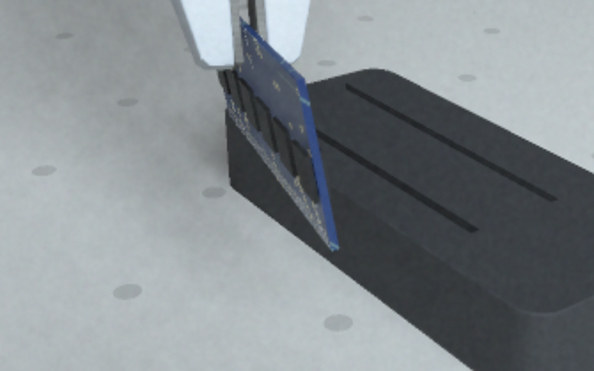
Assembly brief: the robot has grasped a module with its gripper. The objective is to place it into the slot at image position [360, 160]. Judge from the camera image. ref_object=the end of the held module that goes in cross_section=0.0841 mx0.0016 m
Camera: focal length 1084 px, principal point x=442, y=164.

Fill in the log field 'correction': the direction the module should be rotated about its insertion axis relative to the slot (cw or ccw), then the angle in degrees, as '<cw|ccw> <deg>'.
ccw 15
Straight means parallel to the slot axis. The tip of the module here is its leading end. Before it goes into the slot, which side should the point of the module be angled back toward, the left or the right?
It should be angled back toward the left.
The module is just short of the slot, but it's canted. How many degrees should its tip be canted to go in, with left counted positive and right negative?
+9°
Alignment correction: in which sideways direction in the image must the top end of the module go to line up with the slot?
Right
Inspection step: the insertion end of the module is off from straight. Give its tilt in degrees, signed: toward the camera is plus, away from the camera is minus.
2°
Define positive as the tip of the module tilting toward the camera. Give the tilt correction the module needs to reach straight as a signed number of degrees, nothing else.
-2
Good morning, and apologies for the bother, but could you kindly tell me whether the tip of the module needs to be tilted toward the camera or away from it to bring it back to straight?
Away
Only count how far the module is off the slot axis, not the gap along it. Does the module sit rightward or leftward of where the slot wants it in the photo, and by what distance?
Leftward, 19.4 mm
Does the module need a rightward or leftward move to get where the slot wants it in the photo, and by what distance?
Rightward, 19.4 mm
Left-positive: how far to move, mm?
-19.4 mm
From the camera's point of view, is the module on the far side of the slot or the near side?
The near side
